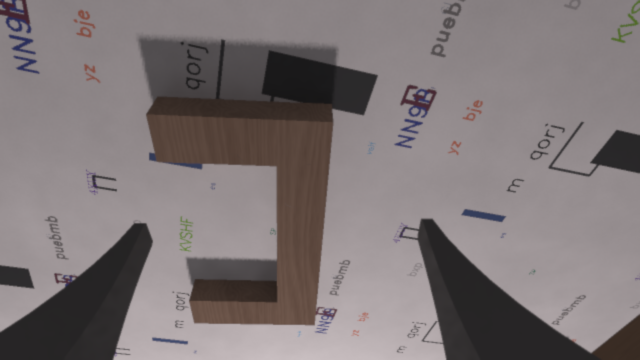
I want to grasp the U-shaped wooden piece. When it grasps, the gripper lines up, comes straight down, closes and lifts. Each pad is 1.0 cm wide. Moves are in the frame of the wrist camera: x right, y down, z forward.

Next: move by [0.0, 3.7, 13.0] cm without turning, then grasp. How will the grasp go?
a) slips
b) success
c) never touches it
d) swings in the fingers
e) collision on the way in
b

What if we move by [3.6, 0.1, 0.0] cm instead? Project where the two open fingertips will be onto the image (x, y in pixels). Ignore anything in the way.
[257, 235] and [525, 231]

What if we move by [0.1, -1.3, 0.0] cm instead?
[152, 192] and [421, 188]

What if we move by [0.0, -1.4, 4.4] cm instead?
[191, 188] and [394, 185]

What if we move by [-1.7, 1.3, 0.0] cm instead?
[98, 269] and [368, 264]

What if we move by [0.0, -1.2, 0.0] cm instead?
[149, 195] and [419, 191]

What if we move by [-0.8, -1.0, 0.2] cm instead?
[127, 200] and [393, 196]

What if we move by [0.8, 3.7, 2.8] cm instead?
[198, 315] and [421, 310]
